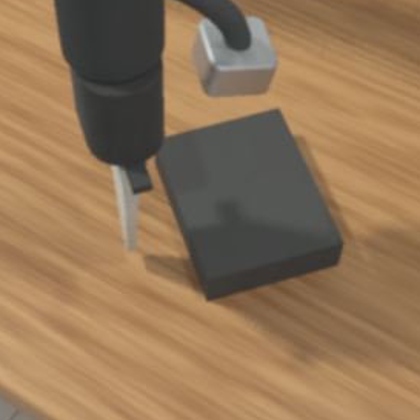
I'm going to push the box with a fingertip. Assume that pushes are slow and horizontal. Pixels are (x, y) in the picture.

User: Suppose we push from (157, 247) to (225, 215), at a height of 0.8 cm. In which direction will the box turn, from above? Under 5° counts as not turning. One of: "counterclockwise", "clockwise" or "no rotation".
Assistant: no rotation

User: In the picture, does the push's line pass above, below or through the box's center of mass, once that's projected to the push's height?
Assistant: Through it

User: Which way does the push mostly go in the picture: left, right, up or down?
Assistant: right
